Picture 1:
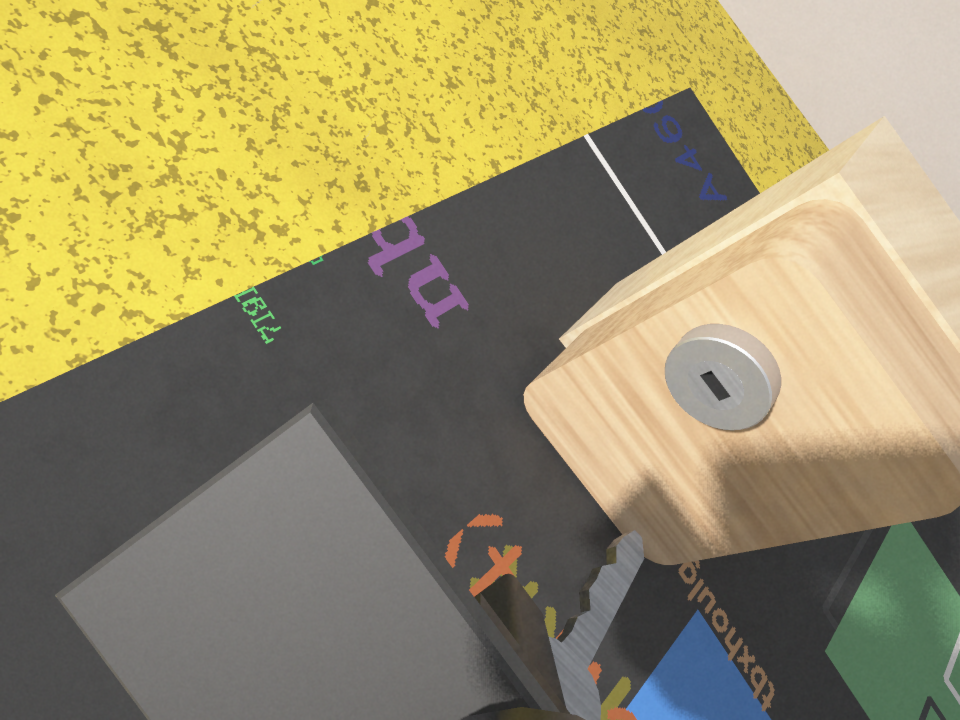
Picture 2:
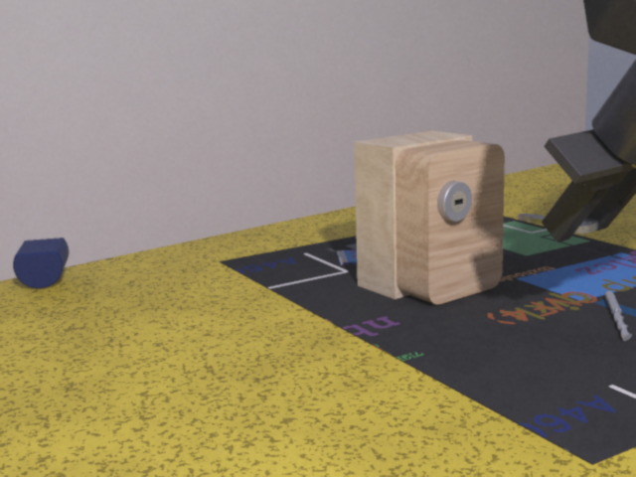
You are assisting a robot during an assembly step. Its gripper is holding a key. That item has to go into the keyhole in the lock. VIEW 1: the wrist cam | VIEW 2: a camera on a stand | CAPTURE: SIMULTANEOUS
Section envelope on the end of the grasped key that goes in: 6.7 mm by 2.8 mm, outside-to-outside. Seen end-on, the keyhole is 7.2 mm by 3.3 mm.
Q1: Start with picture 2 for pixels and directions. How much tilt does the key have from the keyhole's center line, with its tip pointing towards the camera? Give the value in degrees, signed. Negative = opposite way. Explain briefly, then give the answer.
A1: If it were straight, the key would be seen about 51° from end-on
It's seen about 55° from end-on
Its rear end leans 55 - 51 = 4° away from the camera, so its tip points towards the camera
So: 4
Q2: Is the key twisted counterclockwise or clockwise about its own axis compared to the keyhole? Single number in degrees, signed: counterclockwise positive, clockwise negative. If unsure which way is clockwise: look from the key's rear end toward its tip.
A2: 3
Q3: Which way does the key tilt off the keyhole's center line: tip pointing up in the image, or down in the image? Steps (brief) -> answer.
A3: Tip at [519, 216]
30 mm back along its center line: [565, 223]
If it were straight, that would be at [562, 225]
The difference has a component of 3.0 px up in the image
At about 1.86 px/mm, that's 3.0 / 1.86 = 1.6 mm
Its rear end leans asin(1.6 / 30) = 3° that way, so its tip points down in the image
So: Down
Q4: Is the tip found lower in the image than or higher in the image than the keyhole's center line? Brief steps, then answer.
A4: Tip at [519, 216], keyhole at [458, 201]
Gap along the axis ≈ 41.5 mm
Pushed straight in, it lands at [465, 205]
Its miss has a component of 2.2 px down in the image
Scale that way ≈ 1.66 px/mm
Offset = 2.2 / 1.66 = 1.3 mm
So: Lower
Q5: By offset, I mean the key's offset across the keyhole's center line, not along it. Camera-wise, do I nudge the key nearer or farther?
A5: nearer
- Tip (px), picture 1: [633, 535]
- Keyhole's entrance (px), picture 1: [715, 385]
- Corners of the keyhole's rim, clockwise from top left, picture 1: [699, 375], [711, 370], [731, 396], [719, 401]
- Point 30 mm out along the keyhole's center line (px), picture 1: [653, 469]
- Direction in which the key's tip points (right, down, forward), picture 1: [0.52, -0.57, 0.64]
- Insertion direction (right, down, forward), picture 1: [0.59, -0.52, 0.62]
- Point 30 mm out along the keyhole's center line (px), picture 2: [496, 209]
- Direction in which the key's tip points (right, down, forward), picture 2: [-0.66, -0.14, 0.74]
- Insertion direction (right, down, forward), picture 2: [-0.59, -0.18, 0.78]
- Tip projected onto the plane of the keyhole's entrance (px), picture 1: [720, 411]
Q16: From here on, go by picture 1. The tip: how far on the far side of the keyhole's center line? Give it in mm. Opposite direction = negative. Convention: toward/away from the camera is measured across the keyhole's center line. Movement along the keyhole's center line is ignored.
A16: 5.4
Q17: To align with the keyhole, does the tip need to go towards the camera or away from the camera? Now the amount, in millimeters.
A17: 5.4 mm towards
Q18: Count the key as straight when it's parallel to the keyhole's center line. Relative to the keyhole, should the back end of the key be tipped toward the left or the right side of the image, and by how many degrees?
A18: Toward the left side, 5 degrees
